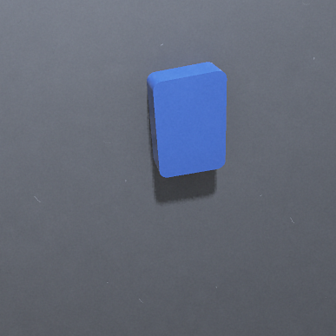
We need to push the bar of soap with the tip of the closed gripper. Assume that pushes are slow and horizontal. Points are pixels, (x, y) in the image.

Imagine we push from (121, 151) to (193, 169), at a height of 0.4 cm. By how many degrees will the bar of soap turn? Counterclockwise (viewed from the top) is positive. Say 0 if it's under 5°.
31
